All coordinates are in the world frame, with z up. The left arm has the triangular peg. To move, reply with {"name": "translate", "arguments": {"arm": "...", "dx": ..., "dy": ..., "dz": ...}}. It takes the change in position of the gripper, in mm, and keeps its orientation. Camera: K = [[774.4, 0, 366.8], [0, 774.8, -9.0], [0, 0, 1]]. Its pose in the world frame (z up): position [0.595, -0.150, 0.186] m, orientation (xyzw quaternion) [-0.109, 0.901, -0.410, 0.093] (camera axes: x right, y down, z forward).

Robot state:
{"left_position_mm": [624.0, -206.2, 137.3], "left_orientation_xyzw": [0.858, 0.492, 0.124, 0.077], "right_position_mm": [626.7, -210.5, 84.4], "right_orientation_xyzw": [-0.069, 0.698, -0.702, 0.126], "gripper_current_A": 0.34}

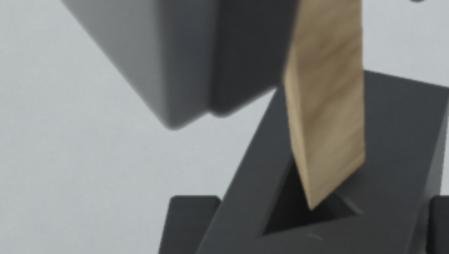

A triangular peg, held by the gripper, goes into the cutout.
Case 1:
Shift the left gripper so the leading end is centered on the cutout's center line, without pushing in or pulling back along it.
{"name": "translate", "arguments": {"arm": "left", "dx": 1.3, "dy": 3.6, "dz": 0.1}}

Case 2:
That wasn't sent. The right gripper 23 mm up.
{"name": "translate", "arguments": {"arm": "right", "dx": 0.0, "dy": 0.0, "dz": 23.0}}
